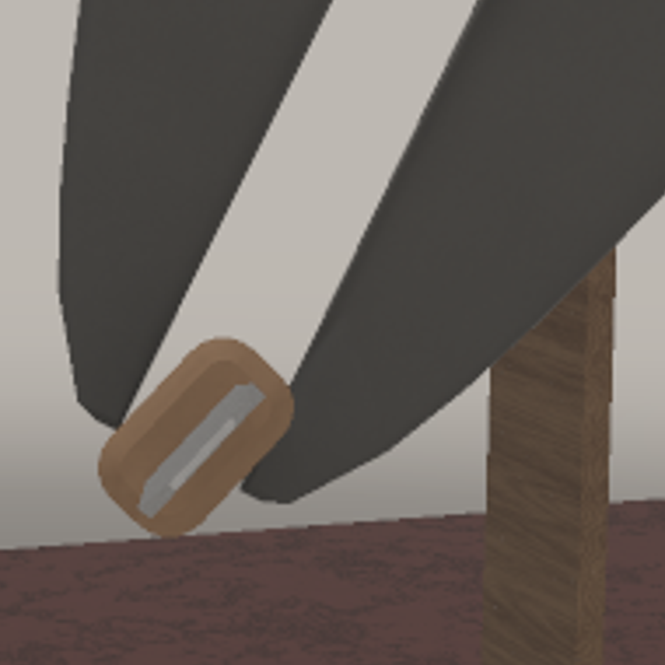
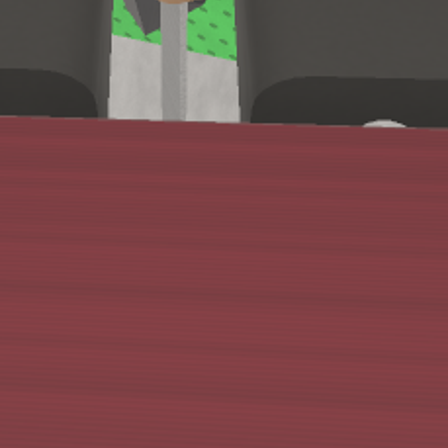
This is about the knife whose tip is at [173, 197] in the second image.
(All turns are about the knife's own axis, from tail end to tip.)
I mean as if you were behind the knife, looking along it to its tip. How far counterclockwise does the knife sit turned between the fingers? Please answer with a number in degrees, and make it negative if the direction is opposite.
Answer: 17.0
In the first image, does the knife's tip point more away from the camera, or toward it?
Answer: toward
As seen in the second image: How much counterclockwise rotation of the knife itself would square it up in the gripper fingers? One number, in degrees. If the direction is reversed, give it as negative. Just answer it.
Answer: -17.0
